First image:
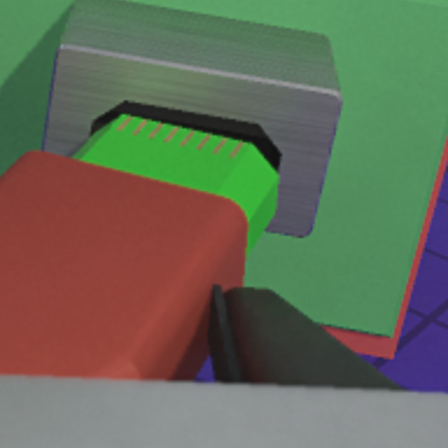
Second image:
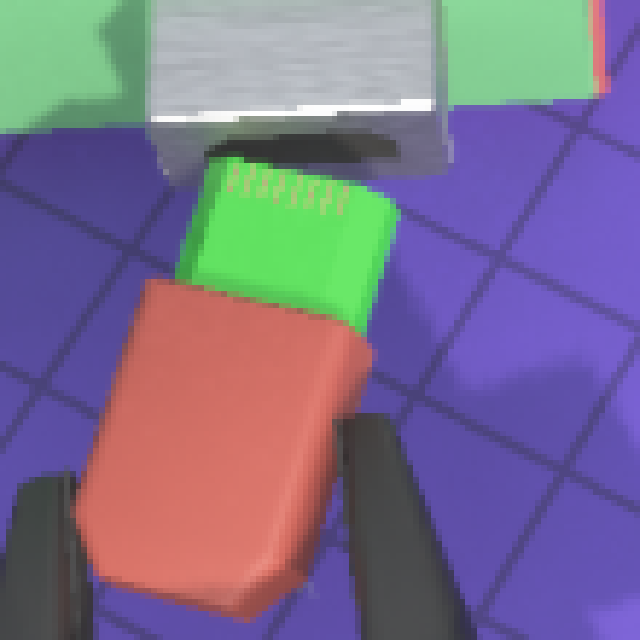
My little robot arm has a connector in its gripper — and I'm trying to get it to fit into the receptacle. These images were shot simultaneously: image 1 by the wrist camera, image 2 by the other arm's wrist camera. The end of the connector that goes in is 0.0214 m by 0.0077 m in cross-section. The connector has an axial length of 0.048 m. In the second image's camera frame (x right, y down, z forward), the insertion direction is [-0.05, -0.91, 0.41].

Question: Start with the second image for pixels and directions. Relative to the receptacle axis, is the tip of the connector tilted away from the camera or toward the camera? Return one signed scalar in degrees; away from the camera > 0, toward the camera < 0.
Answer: -10.5

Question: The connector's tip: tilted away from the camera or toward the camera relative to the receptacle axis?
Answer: Toward

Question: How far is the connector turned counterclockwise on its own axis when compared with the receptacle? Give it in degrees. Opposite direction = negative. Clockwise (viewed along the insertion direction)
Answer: 6.0

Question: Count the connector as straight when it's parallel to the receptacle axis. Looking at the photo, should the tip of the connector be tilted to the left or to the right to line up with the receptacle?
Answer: To the left.

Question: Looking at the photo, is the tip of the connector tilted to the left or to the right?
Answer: To the right.
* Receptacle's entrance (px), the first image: [185, 143]
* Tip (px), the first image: [185, 158]
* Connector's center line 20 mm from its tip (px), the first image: [111, 250]
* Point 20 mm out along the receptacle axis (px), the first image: [179, 224]
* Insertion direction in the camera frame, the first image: [0.13, -0.35, 0.93]
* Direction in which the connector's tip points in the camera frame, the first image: [0.45, -0.41, 0.80]
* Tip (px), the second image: [302, 181]
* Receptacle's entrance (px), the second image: [300, 149]
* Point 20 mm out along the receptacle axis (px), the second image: [302, 314]
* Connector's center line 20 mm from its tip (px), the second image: [249, 350]
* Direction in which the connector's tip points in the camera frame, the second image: [0.26, -0.93, 0.26]
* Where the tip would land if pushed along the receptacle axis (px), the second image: [301, 149]
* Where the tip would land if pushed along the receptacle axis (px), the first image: [186, 144]
